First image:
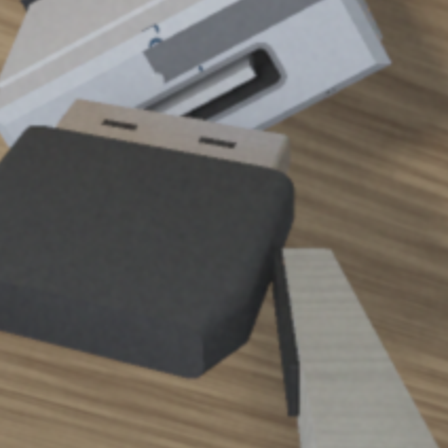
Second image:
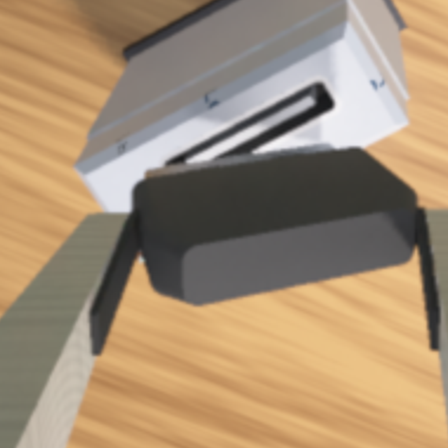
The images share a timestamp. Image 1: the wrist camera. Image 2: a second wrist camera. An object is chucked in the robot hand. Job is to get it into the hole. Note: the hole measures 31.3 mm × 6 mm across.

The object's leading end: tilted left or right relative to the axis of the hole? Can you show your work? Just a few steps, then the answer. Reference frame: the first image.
Leading end at [179, 131]
30 mm back along its center line: [87, 292]
If it were straight, that would be at [177, 257]
The difference has a component of 90.9 px left
At about 9.22 px/mm, that's 90.9 / 9.22 = 9.9 mm
Its rear end leans asin(9.9 / 30) = 19° that way, so its leading end points right
Final answer: right

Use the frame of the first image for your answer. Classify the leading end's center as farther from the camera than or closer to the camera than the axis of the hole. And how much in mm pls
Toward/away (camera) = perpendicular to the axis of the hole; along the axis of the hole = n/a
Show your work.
The first image: leading end at [179, 131], hole at [177, 113]
The second image: leading end at [241, 171], hole at [249, 135]
Let g be the gap along the axis, d the offset away from the first image's camera, and s the offset to the right in the first image
s ≈ 0.4 mm
In the first image it looks 2.4 mm out along the axis: 0.42 g + 0.91 d = 2.4
In the second image it looks 5.7 mm out along the axis: 0.47 g - 0.87 d + 0.17 s = 5.7
Solving: g = 9.1 mm, d = -1.6 mm
Final answer: 1.6 mm closer

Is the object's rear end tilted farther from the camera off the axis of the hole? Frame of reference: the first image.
yes

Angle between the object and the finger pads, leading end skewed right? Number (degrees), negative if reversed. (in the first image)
19

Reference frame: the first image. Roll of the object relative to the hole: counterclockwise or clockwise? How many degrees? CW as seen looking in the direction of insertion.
29° clockwise
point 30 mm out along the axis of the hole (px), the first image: [174, 225]
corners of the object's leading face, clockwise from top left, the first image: [74, 96], [290, 134], [290, 168], [77, 128]
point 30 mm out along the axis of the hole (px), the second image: [227, 238]
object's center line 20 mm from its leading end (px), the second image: [273, 214]
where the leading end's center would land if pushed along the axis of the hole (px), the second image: [247, 143]
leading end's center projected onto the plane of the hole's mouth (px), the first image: [180, 102]

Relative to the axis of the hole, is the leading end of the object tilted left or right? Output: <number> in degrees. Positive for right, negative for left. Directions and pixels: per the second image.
-17

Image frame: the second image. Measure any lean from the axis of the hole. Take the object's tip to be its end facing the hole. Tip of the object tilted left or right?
Left

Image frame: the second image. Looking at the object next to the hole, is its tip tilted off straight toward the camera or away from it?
Its tip is tilted off away from the camera.
